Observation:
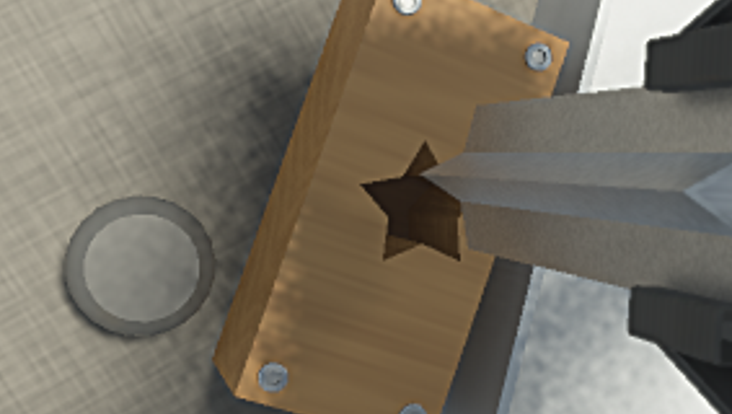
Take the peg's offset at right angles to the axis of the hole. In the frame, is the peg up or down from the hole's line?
It's up from the line in the frame.
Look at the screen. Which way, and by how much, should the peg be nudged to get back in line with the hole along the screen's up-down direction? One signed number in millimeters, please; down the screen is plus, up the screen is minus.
+6.3 mm
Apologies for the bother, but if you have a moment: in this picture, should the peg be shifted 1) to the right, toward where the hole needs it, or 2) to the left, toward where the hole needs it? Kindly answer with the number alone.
2
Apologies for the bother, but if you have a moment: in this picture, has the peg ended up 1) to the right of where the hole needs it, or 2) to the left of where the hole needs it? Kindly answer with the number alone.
1
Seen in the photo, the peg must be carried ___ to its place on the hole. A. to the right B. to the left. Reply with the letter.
B
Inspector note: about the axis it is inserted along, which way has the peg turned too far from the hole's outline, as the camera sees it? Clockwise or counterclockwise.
counterclockwise
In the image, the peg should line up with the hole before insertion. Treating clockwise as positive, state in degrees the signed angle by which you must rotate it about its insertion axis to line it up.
+16°
